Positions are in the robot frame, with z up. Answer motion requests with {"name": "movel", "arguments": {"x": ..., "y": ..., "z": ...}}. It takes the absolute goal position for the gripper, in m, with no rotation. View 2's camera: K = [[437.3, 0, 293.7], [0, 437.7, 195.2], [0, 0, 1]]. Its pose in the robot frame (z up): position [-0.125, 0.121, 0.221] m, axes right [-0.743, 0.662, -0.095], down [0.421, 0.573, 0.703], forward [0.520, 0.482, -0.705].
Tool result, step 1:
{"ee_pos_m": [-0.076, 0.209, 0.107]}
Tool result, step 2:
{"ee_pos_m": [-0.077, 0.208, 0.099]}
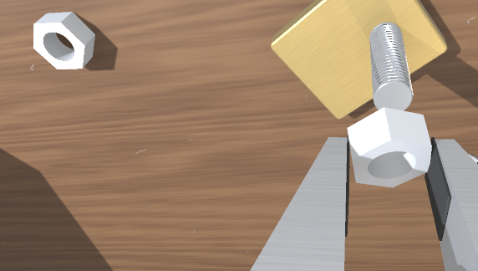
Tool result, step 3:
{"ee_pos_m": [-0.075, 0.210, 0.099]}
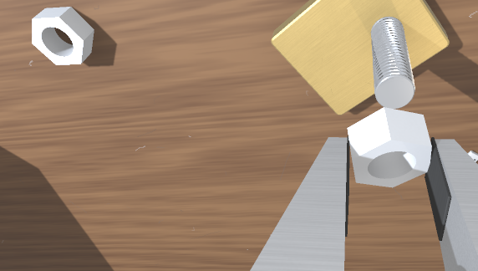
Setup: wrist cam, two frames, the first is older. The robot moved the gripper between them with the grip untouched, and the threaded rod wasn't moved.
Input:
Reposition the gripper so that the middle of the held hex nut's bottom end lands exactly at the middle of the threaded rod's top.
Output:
{"name": "movel", "arguments": {"x": -0.079, "y": 0.213, "z": 0.072}}

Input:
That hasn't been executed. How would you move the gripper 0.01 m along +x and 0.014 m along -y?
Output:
{"name": "movel", "arguments": {"x": -0.065, "y": 0.196, "z": 0.099}}
